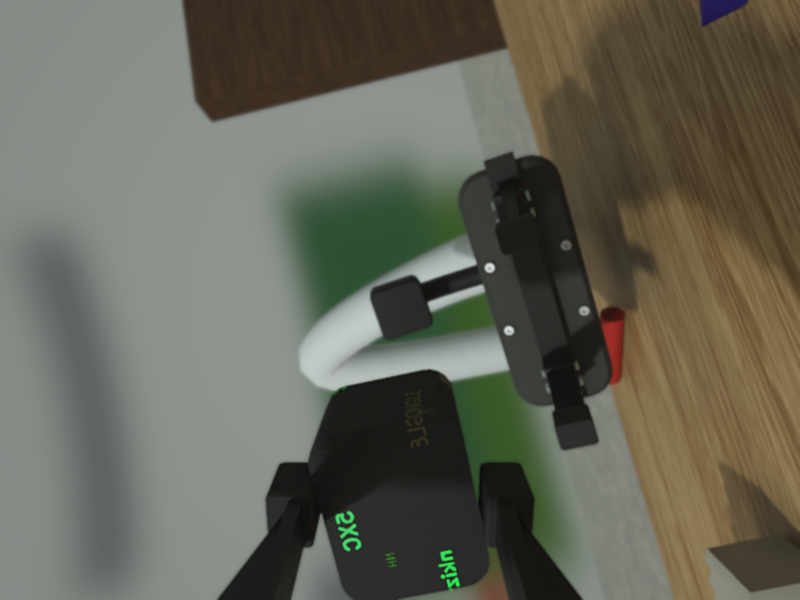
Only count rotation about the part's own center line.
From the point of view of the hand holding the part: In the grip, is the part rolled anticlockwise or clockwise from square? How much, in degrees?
13° anticlockwise

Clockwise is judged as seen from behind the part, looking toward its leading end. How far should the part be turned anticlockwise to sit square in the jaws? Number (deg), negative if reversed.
-13

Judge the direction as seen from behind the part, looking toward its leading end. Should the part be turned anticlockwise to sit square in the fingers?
no
